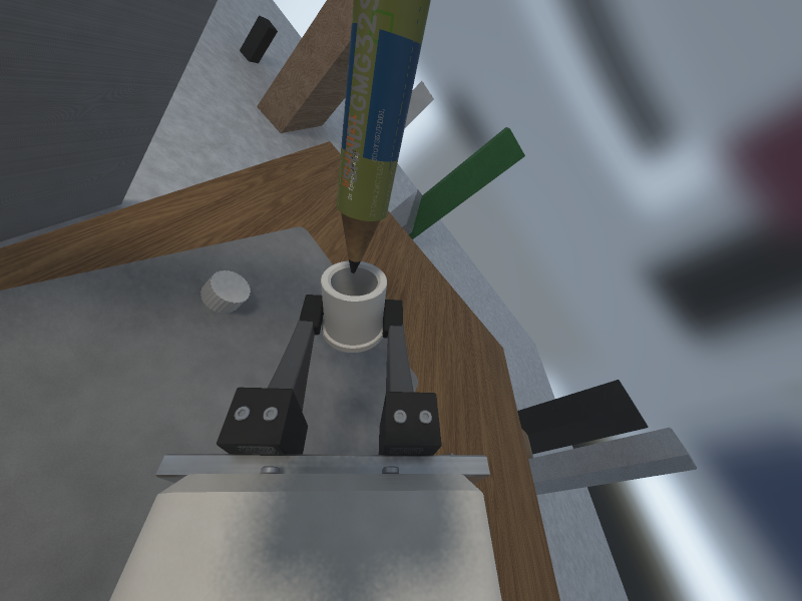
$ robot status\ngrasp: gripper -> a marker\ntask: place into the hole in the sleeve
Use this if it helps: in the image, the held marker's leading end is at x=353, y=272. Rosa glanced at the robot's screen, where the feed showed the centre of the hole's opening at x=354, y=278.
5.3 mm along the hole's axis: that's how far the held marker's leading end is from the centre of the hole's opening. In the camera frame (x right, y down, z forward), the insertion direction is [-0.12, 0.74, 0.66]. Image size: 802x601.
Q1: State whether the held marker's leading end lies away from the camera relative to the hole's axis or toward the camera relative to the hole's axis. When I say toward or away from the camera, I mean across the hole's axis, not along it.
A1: toward
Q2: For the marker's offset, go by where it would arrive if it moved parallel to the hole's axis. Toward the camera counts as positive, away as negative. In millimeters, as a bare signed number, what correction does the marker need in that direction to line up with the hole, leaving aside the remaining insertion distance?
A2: -2.2
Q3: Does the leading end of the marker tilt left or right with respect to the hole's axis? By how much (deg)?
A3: left, 6°
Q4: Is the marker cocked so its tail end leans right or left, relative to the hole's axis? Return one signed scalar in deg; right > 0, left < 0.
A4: 6
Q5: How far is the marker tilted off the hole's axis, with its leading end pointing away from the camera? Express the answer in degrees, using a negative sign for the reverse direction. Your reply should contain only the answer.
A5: -2
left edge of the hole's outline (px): x=330, y=278
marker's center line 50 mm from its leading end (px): x=371, y=142
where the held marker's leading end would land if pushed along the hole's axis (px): x=352, y=281
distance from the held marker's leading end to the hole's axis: 0.0023 m
